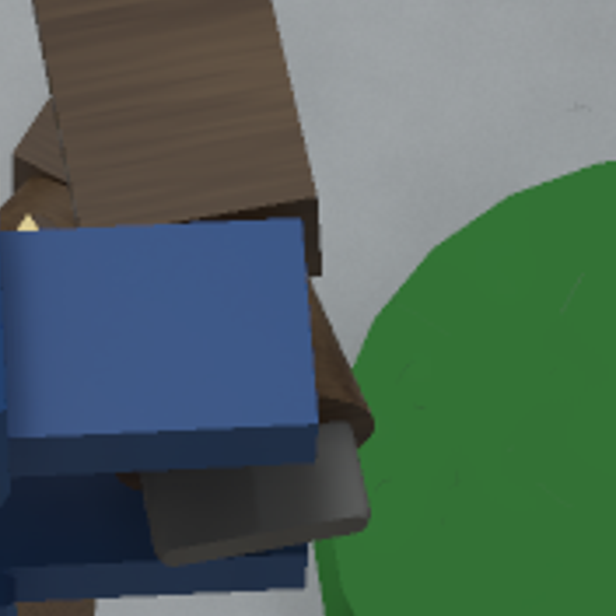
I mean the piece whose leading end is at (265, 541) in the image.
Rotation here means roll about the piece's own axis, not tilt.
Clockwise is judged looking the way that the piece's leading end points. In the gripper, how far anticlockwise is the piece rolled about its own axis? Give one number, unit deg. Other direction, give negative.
-4
